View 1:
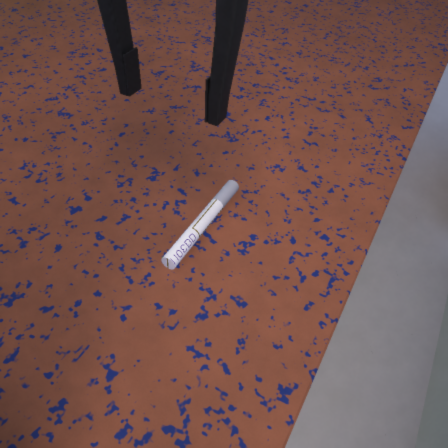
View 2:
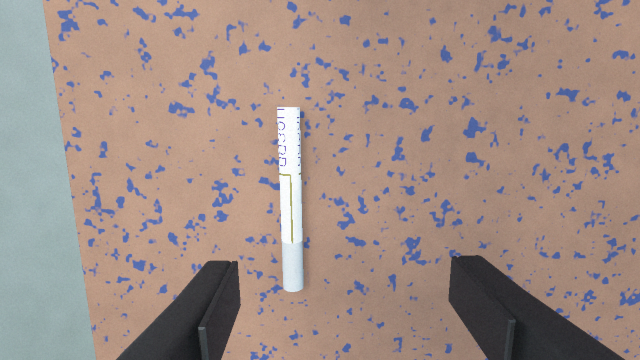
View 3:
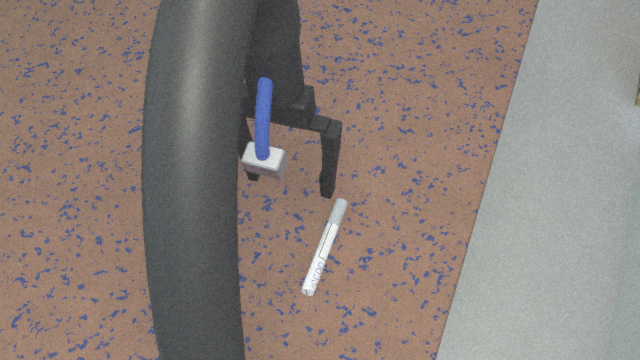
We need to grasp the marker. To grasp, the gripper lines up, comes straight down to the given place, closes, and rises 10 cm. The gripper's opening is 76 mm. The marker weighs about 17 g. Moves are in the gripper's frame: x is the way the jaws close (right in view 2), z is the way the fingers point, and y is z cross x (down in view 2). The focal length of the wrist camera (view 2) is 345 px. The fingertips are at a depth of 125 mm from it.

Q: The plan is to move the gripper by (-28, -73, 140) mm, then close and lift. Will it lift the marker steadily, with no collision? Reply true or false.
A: false

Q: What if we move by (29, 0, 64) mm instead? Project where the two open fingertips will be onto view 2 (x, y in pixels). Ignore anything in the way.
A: (318, 221) and (458, 219)

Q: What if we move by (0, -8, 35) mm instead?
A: (254, 227) and (421, 224)
